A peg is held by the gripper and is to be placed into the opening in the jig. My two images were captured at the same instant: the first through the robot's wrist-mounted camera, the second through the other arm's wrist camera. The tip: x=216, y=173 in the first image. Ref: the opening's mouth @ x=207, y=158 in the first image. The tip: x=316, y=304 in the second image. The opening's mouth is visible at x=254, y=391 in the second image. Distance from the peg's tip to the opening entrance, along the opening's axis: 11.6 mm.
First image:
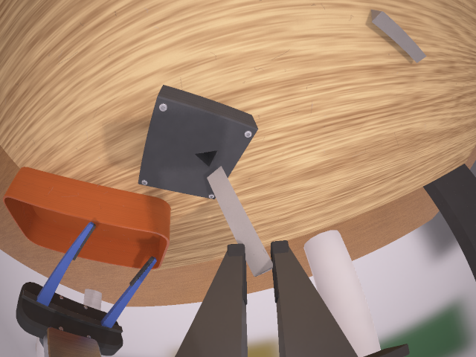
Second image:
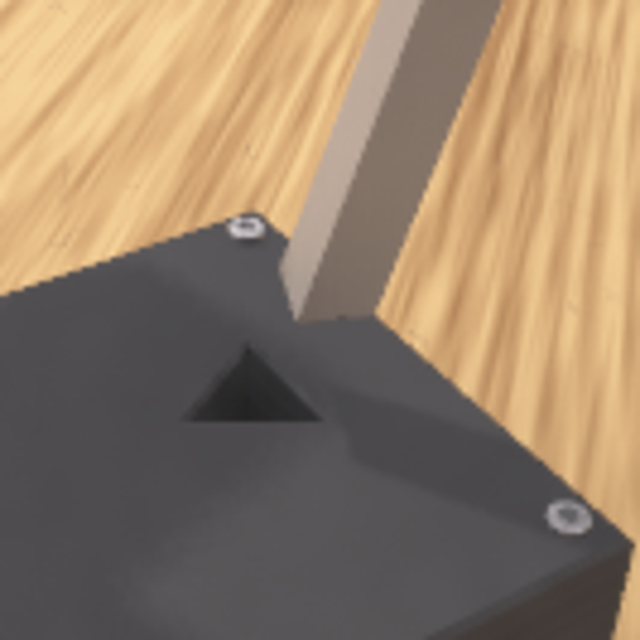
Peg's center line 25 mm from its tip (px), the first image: x=231, y=202
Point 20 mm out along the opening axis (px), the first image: x=208, y=177
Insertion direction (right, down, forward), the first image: [-0.17, -0.72, 0.67]
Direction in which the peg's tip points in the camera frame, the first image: [-0.43, -0.77, 0.48]
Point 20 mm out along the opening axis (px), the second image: x=262, y=258
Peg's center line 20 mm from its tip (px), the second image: x=372, y=159
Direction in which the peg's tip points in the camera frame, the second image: [-0.32, 0.87, 0.37]
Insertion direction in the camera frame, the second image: [-0.04, 0.84, 0.53]
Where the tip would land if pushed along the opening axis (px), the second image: x=309, y=379
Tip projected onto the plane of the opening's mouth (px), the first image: x=215, y=162

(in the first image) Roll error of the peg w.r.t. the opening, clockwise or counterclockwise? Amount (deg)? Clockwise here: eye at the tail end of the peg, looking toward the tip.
Counterclockwise, 33 degrees

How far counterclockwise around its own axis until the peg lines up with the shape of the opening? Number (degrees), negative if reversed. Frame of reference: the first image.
-33

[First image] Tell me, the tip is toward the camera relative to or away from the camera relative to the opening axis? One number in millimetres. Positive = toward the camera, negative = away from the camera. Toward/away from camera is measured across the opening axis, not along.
-5

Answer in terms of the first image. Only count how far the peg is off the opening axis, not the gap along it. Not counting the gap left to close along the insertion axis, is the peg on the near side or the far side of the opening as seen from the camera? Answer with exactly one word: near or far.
far

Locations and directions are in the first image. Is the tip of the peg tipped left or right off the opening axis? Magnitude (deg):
Left, 16 degrees

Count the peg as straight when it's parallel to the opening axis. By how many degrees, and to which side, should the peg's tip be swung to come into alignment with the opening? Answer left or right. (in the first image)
16 degrees, right

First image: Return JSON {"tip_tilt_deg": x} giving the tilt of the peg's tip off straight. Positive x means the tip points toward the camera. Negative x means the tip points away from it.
{"tip_tilt_deg": 9}

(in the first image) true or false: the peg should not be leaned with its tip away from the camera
false

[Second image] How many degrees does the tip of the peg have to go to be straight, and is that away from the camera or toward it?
10°, away from the camera
